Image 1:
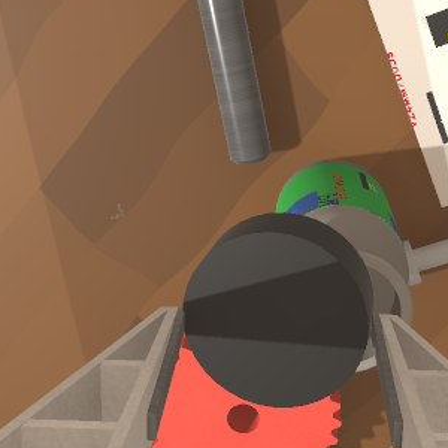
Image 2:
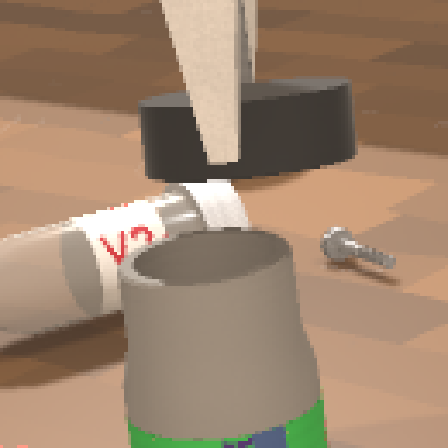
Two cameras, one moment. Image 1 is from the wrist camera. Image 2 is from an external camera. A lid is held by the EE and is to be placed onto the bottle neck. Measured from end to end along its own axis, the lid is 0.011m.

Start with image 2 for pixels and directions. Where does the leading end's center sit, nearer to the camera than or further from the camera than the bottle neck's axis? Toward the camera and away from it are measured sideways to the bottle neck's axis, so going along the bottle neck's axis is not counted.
Further
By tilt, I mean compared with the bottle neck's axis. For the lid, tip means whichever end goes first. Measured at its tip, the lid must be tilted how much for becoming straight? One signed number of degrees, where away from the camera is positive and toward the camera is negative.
+10°
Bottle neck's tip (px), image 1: [346, 313]
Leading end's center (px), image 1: [285, 296]
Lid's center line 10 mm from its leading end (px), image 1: [275, 319]
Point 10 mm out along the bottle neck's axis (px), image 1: [349, 337]
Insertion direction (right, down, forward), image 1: [0.01, -0.26, 0.97]
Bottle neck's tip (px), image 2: [203, 256]
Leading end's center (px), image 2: [251, 165]
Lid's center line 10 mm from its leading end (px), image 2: [244, 99]
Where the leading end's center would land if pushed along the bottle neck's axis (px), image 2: [258, 225]
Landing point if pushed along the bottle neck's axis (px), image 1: [285, 276]
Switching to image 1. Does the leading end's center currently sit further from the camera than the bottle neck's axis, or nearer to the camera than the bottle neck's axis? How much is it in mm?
8.6 mm nearer
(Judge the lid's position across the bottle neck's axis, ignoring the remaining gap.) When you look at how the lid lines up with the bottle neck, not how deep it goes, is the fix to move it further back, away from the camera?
Yes
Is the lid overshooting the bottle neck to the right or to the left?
left
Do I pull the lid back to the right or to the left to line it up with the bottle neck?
right
